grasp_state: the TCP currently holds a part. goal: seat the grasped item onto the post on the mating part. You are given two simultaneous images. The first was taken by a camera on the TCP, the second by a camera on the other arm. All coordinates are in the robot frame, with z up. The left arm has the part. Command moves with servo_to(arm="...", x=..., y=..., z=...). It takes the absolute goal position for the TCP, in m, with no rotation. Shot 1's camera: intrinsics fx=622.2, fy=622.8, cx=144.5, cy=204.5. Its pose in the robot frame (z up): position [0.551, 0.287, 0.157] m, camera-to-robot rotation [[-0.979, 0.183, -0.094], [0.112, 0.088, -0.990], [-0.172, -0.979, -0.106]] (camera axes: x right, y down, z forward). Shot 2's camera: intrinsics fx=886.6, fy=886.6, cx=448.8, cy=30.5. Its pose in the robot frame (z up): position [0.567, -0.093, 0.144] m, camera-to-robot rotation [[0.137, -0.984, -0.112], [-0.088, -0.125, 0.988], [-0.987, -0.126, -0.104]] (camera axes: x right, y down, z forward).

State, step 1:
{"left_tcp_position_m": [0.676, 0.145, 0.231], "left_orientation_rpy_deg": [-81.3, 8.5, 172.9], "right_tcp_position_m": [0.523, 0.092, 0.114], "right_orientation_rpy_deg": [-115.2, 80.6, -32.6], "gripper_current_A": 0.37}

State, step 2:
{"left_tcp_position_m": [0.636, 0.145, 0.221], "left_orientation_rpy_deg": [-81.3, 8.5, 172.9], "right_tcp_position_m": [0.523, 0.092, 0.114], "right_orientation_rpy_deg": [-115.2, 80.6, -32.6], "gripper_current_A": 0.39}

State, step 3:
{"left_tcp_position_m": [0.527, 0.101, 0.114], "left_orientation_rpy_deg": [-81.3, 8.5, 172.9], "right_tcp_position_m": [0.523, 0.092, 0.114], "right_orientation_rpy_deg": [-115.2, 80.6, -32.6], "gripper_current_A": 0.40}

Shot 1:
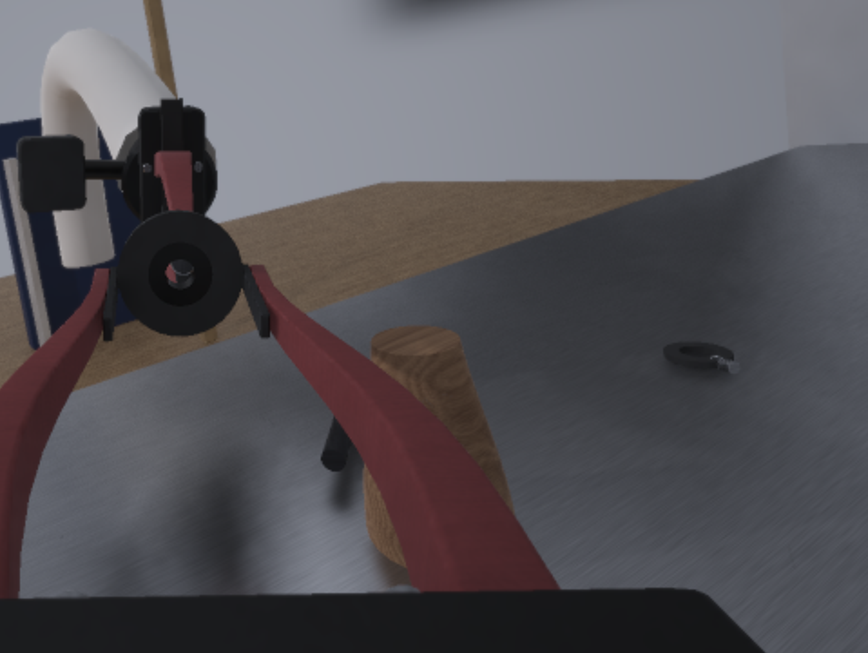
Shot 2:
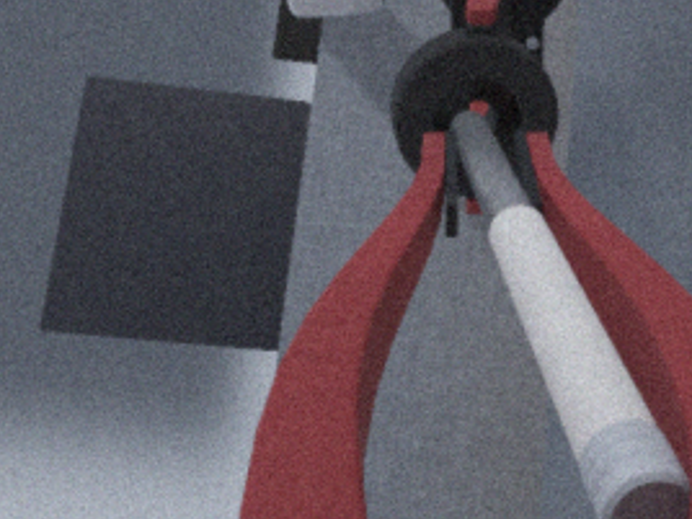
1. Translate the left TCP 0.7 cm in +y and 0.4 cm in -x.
servo_to(arm="left", x=0.523, y=0.108, z=0.114)
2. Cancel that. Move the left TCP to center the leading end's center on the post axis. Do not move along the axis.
servo_to(arm="left", x=0.525, y=0.101, z=0.116)
